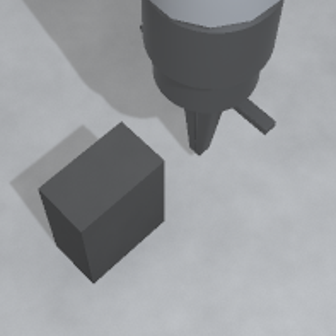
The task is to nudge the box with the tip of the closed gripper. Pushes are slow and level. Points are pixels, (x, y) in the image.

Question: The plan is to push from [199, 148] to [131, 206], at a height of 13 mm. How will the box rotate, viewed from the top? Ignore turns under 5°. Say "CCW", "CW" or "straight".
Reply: straight
